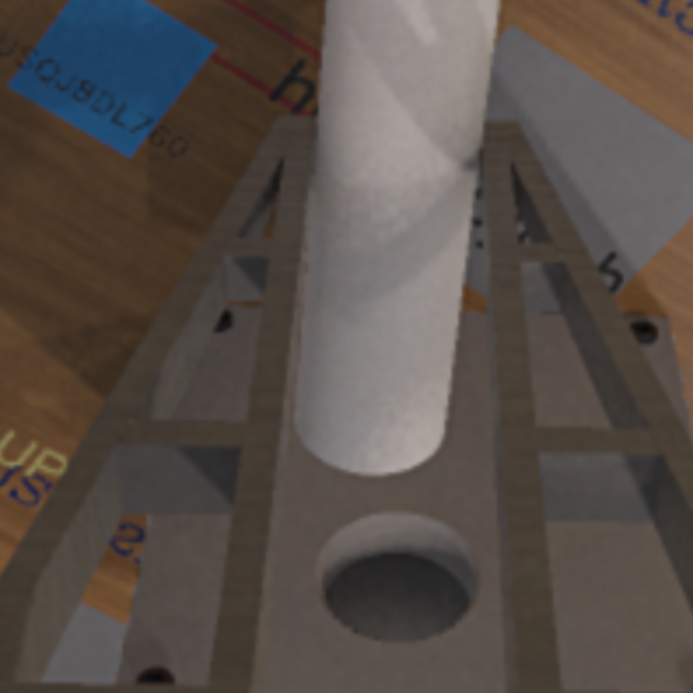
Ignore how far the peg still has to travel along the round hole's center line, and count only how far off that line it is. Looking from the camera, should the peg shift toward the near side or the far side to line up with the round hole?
Near side
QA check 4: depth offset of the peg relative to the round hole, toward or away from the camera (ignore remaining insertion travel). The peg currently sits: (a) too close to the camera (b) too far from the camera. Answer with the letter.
b
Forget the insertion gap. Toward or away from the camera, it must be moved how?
Toward the camera
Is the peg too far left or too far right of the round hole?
left
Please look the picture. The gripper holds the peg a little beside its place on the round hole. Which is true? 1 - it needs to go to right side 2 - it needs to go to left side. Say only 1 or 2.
1
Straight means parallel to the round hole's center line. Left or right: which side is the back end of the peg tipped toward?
Right
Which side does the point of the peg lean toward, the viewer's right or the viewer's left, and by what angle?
The viewer's left, 3°
